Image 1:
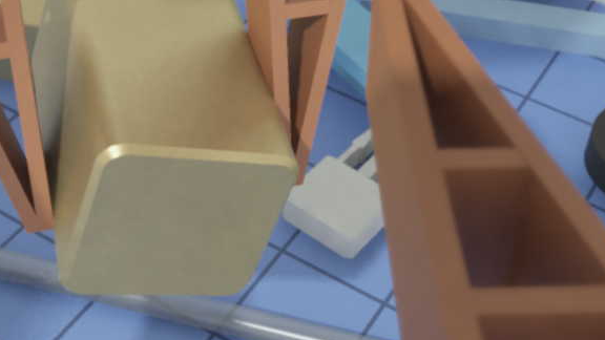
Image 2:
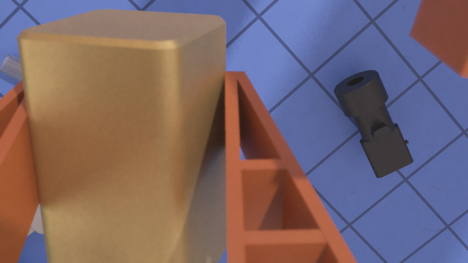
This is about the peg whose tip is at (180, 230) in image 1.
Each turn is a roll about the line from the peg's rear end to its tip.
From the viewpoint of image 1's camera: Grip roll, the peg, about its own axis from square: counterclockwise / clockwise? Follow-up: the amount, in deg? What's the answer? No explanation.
Clockwise, 18 degrees
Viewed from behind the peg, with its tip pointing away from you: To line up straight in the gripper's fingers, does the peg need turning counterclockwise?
No
